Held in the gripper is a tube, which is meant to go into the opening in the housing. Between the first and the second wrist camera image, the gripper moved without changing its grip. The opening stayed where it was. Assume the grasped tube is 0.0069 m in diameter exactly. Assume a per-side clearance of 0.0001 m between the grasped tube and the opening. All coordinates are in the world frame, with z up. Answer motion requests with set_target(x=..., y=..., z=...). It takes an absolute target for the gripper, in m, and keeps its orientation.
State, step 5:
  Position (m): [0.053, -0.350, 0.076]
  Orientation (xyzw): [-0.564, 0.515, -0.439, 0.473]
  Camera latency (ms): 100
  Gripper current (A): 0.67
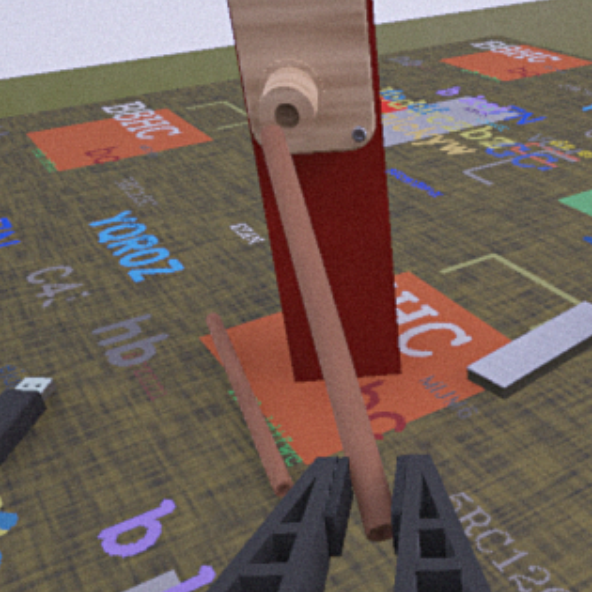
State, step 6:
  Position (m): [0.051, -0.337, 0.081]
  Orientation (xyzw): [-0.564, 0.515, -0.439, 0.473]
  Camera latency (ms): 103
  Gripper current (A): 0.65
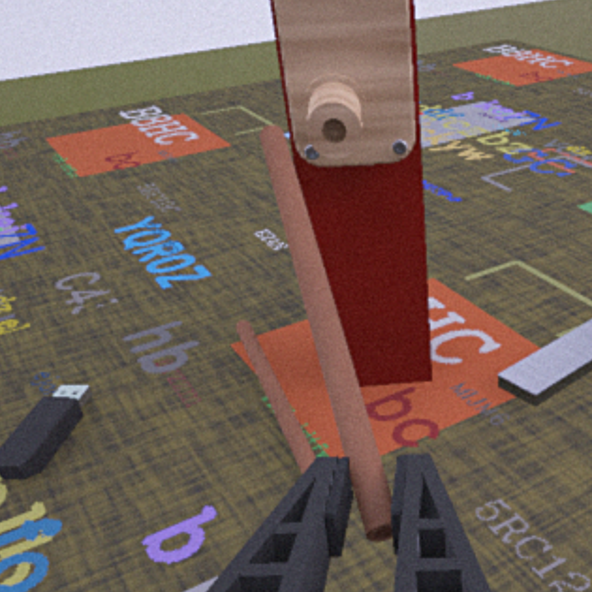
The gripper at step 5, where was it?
[0.053, -0.350, 0.076]
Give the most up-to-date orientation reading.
[-0.564, 0.515, -0.439, 0.473]
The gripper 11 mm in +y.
set_target(x=0.051, y=-0.326, z=0.081)
